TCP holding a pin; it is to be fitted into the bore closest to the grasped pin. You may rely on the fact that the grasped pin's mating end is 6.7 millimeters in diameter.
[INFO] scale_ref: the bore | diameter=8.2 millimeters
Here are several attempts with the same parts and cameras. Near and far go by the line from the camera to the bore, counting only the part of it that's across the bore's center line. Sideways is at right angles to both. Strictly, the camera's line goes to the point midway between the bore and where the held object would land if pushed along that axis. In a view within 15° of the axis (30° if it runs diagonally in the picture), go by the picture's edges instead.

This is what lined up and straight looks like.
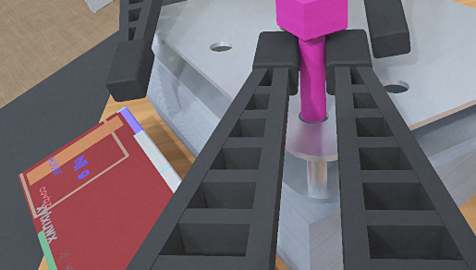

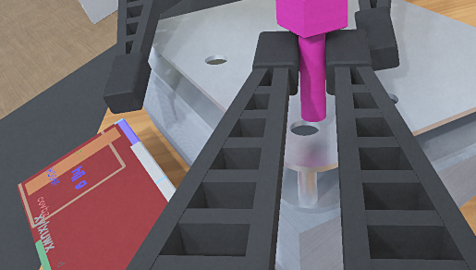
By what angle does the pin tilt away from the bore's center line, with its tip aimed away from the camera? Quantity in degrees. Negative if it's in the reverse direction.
-1
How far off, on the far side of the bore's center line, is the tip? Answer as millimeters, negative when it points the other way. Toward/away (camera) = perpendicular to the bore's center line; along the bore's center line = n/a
-2.8
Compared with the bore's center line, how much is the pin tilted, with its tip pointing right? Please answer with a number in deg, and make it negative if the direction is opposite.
0
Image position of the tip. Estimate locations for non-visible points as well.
(313, 116)
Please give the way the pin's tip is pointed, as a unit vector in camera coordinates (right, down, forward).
[0.06, 0.89, 0.44]

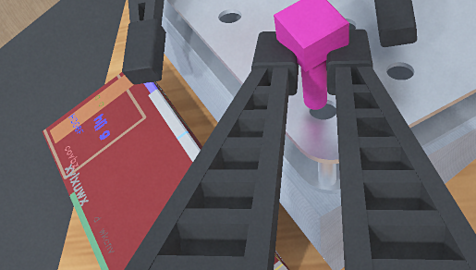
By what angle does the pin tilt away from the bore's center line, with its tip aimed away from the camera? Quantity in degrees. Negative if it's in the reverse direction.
13
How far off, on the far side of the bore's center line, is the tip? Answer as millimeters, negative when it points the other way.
0.4
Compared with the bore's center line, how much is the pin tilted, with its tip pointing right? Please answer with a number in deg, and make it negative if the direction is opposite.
1
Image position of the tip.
(315, 99)
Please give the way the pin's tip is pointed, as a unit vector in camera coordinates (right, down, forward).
[0.11, 0.55, 0.83]

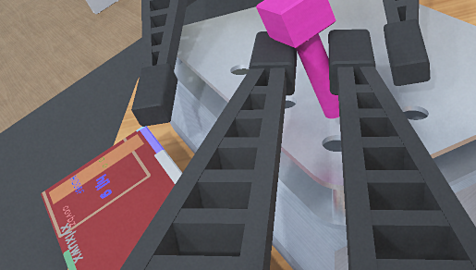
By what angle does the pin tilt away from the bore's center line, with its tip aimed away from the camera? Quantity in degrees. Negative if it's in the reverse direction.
4
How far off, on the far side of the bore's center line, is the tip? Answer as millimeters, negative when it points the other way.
0.0
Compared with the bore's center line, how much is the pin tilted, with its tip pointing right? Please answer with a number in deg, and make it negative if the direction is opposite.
19
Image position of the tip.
(336, 110)
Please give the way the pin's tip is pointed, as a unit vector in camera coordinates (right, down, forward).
[0.39, 0.80, 0.46]

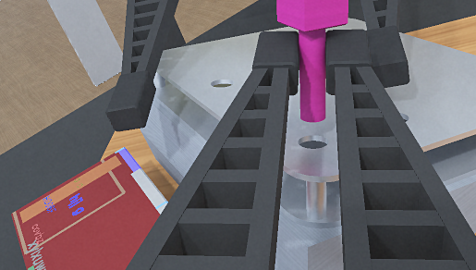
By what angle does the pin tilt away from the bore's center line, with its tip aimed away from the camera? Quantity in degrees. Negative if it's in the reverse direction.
0
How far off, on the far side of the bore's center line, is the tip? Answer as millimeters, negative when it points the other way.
0.4
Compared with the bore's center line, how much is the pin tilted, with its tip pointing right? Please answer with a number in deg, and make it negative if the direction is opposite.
0
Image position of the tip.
(313, 117)
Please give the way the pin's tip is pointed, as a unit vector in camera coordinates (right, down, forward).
[0.04, 0.93, 0.36]

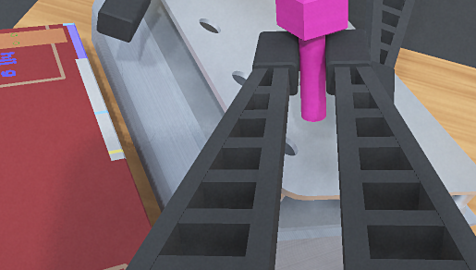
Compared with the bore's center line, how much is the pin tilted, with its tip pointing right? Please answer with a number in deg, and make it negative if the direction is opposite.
31
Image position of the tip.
(313, 115)
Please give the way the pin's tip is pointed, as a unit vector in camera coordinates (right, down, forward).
[0.06, 0.87, 0.48]

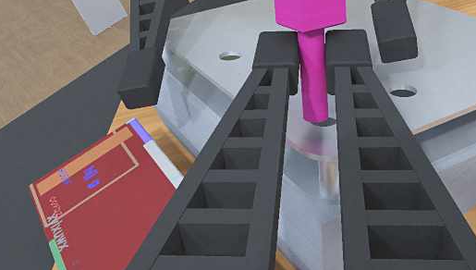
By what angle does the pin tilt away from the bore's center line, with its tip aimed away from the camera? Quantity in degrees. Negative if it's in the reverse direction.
-5
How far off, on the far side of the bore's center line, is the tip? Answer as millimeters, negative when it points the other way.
-4.4
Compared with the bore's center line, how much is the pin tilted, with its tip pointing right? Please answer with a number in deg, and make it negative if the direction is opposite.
1
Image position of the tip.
(315, 117)
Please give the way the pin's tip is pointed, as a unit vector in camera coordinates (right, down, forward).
[0.09, 0.93, 0.36]

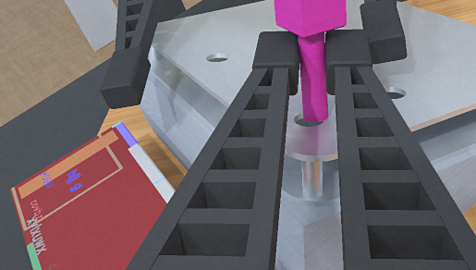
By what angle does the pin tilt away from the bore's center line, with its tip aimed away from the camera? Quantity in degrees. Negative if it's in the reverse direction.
1
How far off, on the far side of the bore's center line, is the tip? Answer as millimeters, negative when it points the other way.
1.2
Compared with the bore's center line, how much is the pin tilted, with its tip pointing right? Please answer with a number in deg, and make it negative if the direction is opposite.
2
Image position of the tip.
(315, 116)
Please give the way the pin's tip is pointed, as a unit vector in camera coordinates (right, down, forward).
[0.09, 0.90, 0.43]
